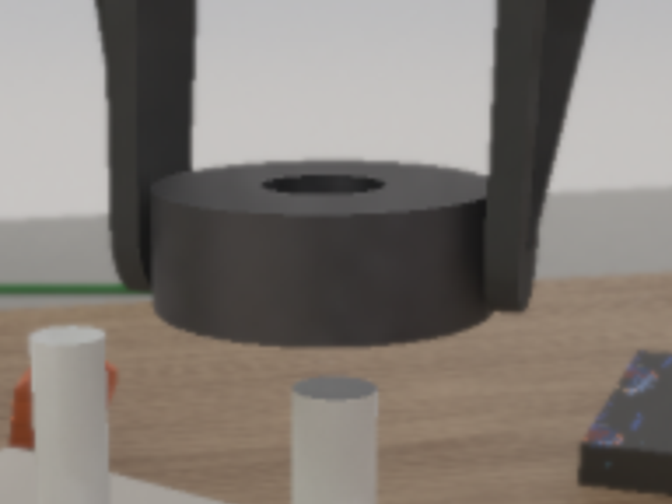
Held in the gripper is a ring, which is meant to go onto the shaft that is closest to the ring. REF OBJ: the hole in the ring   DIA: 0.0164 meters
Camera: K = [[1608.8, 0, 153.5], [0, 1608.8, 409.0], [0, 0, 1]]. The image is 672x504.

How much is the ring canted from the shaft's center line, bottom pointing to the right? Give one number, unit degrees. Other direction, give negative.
0
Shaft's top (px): (334, 387)
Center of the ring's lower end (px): (322, 306)
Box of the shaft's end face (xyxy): [291, 376, 377, 400]
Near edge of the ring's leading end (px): (321, 349)
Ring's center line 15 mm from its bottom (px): (323, 194)
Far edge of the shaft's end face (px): (334, 376)
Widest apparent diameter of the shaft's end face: 86 px
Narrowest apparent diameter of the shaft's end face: 24 px
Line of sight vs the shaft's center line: 74°
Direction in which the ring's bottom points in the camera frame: [0.02, 0.96, 0.29]
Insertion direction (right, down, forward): [0.02, 0.96, 0.29]
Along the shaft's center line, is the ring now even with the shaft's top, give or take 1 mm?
No
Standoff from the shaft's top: 12 mm
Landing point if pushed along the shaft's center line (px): (321, 389)
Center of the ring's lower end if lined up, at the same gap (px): (335, 304)
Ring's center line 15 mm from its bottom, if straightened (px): (323, 194)
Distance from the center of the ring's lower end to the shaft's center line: 2 mm
